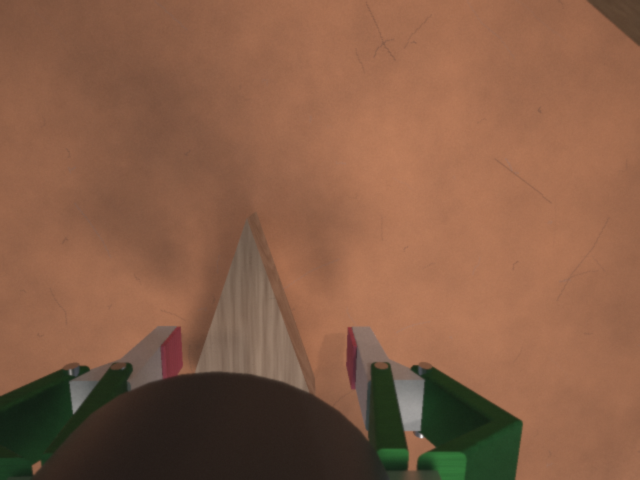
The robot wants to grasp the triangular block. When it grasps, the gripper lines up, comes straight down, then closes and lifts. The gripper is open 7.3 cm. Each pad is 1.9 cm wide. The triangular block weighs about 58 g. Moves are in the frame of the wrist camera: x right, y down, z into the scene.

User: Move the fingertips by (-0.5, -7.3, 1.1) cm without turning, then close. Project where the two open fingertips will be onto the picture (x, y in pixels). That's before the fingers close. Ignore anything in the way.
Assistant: (181, 185) and (334, 189)

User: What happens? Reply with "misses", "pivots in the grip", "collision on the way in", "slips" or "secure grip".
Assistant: misses

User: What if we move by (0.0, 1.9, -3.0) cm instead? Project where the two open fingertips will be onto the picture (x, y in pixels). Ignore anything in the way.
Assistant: (149, 424) and (352, 422)

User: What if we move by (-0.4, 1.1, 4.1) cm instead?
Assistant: (204, 344) and (334, 344)

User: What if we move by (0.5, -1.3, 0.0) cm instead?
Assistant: (192, 315) and (356, 316)
